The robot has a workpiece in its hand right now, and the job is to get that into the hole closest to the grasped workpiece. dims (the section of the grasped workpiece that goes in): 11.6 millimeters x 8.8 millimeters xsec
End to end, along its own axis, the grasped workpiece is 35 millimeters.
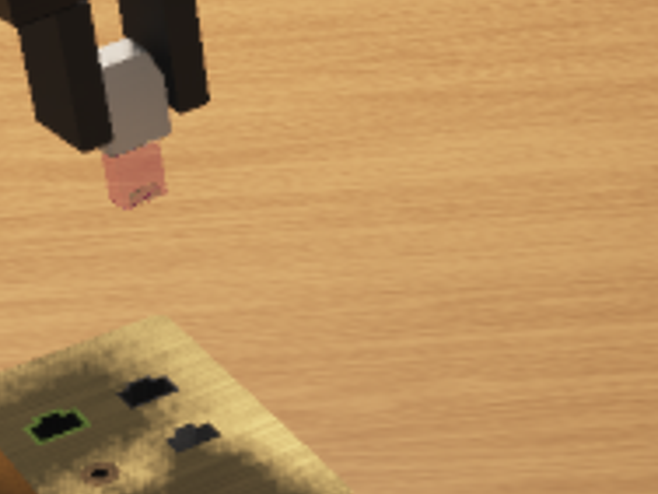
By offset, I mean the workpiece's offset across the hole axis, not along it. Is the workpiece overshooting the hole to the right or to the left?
right

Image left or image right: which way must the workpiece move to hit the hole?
Image left

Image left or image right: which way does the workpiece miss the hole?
Image right

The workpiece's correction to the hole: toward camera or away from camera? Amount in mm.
Toward camera, 2.9 mm.

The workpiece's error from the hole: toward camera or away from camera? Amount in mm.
Away from camera, 2.9 mm.

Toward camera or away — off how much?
2.9 mm away from the camera.
